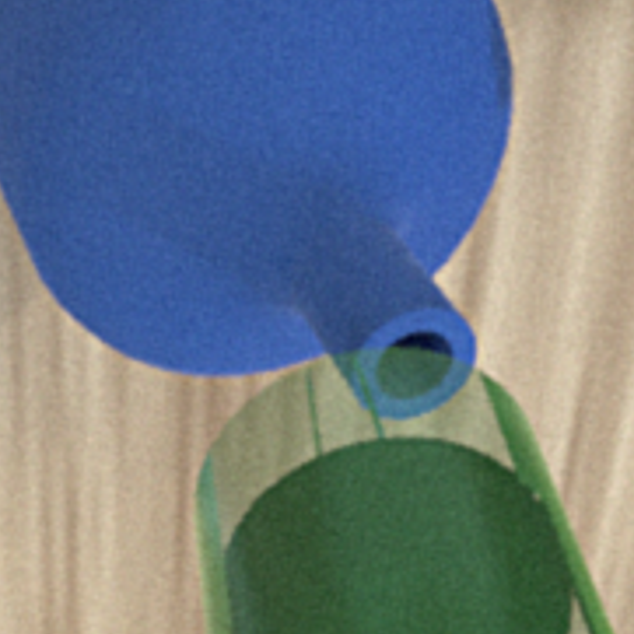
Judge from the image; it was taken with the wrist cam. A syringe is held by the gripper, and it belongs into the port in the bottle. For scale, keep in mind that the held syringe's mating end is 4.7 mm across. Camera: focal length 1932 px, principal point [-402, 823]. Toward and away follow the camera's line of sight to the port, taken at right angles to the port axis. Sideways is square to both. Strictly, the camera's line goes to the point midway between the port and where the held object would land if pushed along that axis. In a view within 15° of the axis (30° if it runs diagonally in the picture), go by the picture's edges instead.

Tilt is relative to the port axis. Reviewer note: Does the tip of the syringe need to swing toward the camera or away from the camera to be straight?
The tip needs to swing 9° toward the camera.

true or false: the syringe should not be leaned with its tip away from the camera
true

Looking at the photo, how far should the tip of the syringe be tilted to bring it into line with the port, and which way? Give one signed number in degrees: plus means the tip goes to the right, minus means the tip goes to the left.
-8°

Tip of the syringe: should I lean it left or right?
Left.
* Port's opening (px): [414, 365]
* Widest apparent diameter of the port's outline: 83 px
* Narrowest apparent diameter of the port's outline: 61 px
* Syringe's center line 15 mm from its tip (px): [358, 481]
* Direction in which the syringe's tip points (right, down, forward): [0.18, -0.63, 0.76]
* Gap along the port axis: 1.0 mm
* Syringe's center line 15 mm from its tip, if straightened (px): [404, 486]
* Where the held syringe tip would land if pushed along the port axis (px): [329, 370]
